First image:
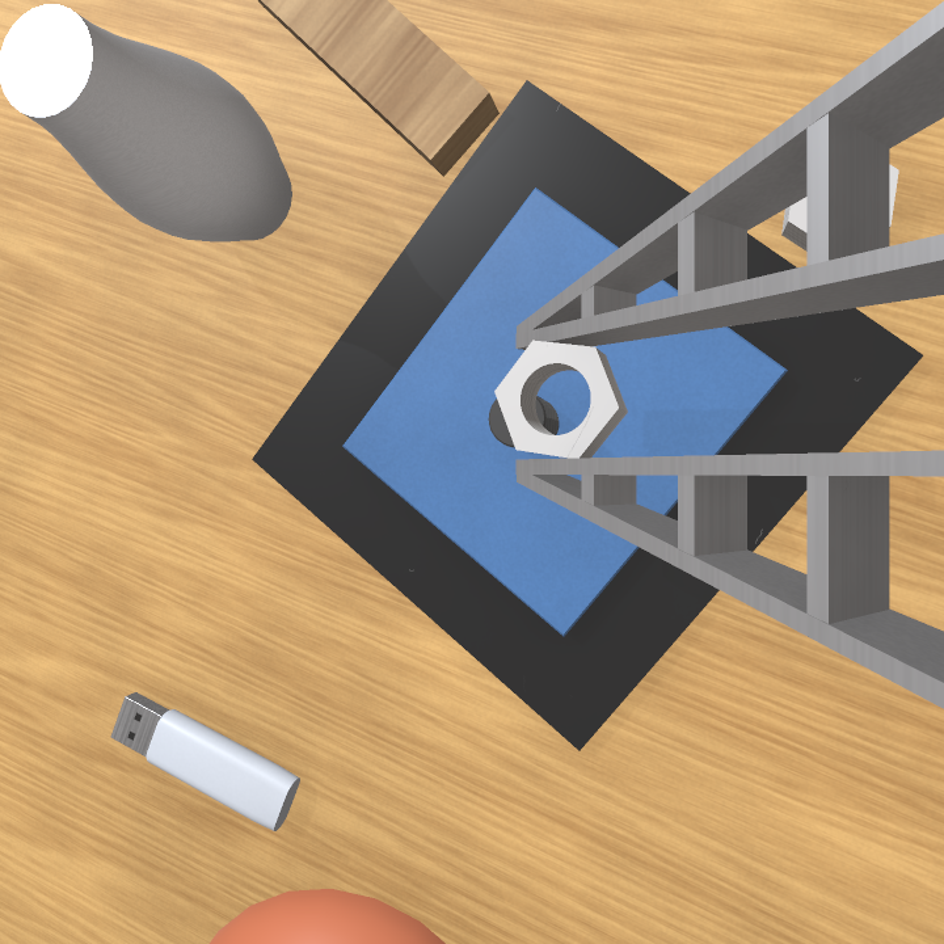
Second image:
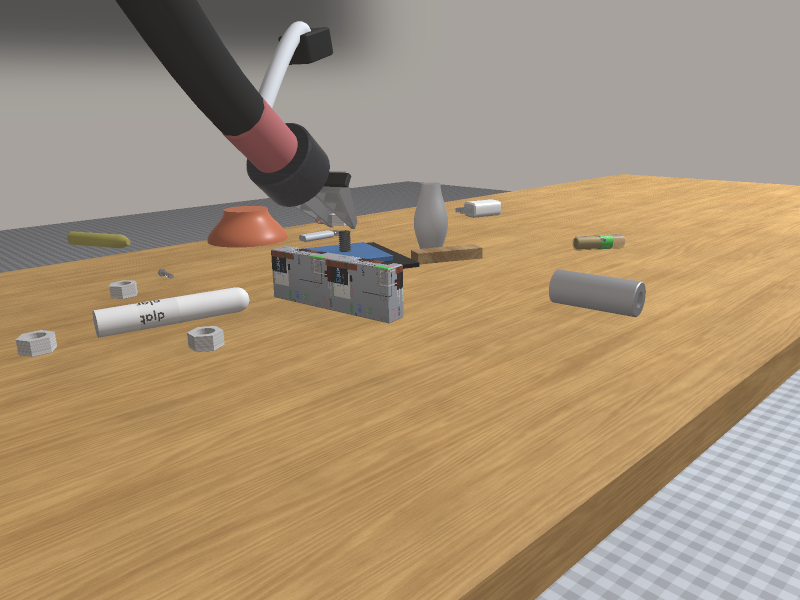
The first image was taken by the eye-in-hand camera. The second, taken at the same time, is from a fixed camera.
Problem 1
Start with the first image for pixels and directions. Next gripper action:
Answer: Tilt the held part's back end 5° right, pivoting on its leading end. Shift the held part 11.2 mm left and 1.9 mm down in the image. Then push it straight on.
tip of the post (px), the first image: (516, 418)
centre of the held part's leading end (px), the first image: (568, 404)
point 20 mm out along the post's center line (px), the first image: (494, 410)
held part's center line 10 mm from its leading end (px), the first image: (555, 399)
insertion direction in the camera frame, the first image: [0.25, 0.00, 0.97]
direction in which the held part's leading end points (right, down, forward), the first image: [0.34, 0.00, 0.94]
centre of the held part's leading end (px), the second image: (339, 225)
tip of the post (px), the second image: (344, 231)
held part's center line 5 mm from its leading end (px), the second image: (339, 219)
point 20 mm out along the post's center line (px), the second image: (343, 210)
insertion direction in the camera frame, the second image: [0.02, 0.96, 0.28]
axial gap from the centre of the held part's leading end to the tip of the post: 8.0 mm
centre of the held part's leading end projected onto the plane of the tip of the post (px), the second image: (340, 233)
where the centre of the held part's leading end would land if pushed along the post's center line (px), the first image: (573, 407)
